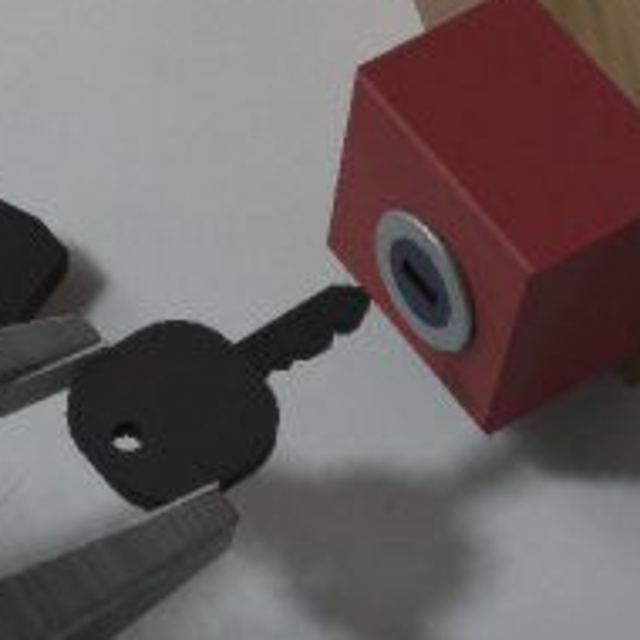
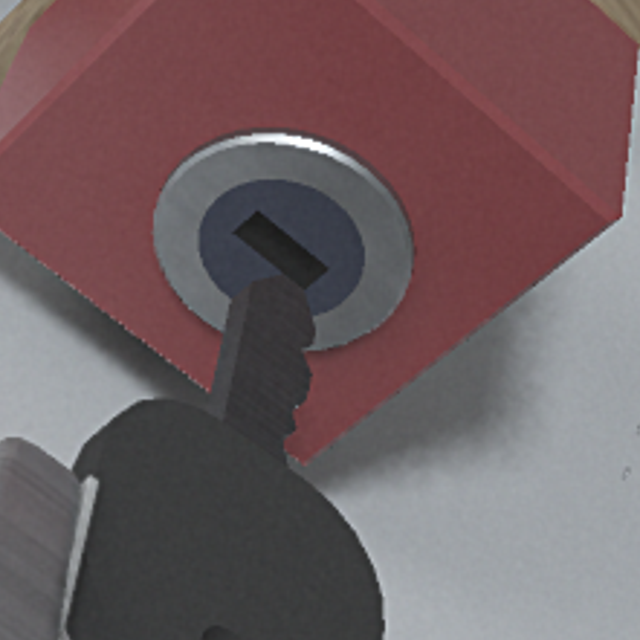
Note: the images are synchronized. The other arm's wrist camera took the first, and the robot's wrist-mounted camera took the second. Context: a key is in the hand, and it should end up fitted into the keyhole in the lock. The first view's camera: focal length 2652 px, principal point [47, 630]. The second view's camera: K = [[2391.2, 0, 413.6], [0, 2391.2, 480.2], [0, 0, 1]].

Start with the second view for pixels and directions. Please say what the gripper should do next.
Swing the key's tail end 3 degrees left, pivoting on its tip. Move the key 0.9 mm left and 2.7 mm farther from the camera. Then slide it straight in.
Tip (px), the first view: [365, 296]
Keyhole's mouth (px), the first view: [419, 283]
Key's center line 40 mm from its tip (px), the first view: [105, 456]
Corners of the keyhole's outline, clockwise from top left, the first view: [404, 256], [438, 296], [435, 310], [401, 270]
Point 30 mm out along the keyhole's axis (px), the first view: [222, 390]
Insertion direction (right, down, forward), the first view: [0.84, -0.47, 0.26]
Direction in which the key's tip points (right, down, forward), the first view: [0.81, -0.51, 0.28]
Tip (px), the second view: [282, 291]
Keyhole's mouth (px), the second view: [281, 250]
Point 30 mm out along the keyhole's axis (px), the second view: [205, 512]
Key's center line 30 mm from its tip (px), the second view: [224, 588]
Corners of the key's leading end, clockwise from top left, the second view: [261, 292], [282, 273], [304, 289], [282, 308]
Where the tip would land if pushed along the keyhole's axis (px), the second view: [301, 225]
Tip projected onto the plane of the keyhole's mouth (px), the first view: [420, 267]
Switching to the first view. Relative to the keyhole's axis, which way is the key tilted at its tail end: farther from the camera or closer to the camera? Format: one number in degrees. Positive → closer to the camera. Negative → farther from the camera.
2
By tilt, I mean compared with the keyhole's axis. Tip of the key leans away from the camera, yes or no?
Yes
